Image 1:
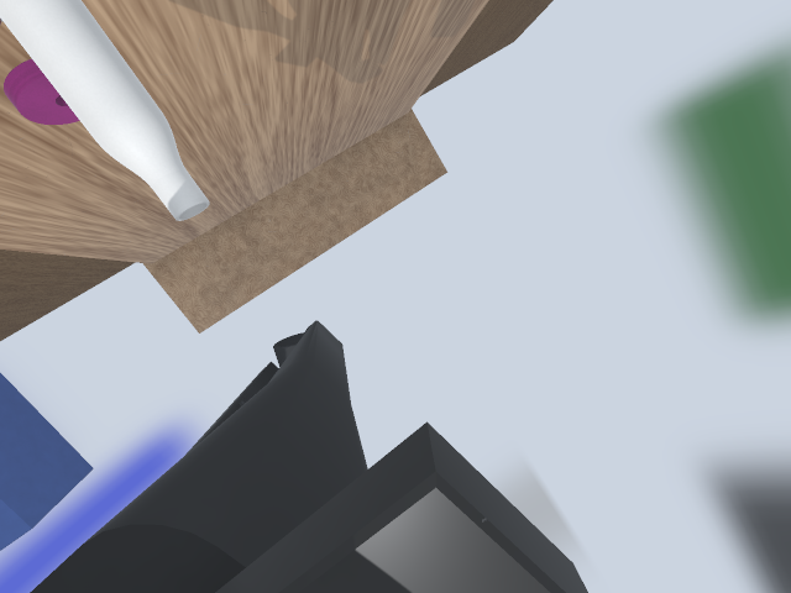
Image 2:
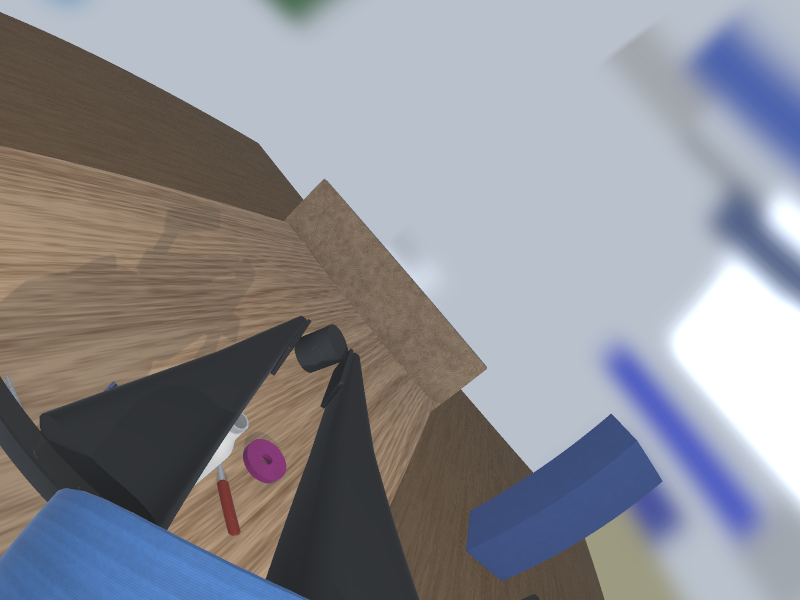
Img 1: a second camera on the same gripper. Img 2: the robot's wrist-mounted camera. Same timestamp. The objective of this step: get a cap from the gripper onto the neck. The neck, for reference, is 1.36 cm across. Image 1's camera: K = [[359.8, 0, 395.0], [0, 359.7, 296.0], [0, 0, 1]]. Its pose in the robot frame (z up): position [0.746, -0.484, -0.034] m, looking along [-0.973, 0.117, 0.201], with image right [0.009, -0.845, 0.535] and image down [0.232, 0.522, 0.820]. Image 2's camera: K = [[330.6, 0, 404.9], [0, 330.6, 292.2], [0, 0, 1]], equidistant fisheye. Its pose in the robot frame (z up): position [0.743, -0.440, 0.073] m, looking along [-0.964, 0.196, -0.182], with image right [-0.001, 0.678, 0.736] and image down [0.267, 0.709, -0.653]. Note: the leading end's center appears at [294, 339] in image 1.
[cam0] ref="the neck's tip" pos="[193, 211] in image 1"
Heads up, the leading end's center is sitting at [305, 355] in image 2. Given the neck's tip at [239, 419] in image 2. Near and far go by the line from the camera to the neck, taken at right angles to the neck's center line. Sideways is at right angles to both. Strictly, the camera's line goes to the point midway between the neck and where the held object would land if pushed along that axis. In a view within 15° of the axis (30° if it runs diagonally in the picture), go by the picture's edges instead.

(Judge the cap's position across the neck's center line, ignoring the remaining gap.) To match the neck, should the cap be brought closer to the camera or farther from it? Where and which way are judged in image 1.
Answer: Closer
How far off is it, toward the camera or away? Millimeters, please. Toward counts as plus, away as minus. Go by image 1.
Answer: -3.4 mm
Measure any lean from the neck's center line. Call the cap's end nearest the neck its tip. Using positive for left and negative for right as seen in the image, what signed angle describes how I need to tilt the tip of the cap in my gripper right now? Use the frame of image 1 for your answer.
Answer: 18°
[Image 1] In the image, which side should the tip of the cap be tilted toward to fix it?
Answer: Left
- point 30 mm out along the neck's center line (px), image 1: [242, 277]
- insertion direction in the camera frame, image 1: [-0.54, -0.82, -0.20]
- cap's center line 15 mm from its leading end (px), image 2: [330, 345]
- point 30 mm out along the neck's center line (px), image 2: [266, 394]
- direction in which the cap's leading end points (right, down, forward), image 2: [-0.91, 0.38, 0.15]
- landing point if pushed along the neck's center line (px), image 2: [241, 415]
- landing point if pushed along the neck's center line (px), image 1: [199, 211]
